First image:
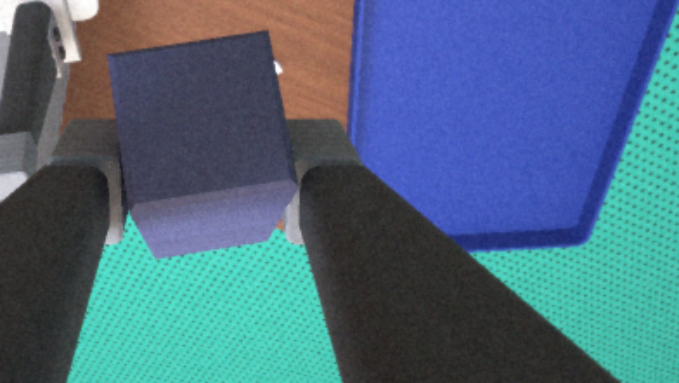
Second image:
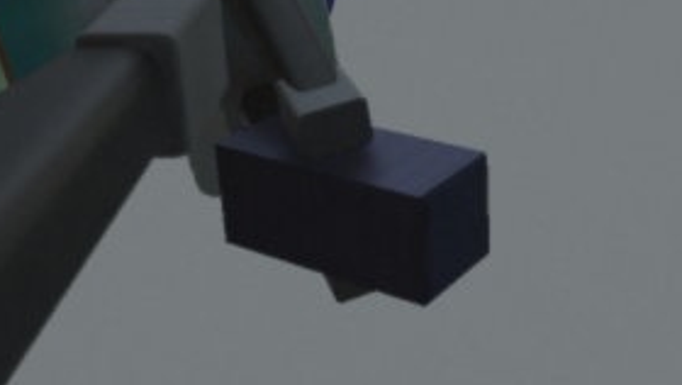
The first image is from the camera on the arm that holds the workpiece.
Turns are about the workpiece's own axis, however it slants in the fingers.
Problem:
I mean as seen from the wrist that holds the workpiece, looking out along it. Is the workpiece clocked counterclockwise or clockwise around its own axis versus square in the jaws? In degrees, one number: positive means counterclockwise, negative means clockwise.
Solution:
+9
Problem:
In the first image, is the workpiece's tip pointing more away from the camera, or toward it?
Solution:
Away
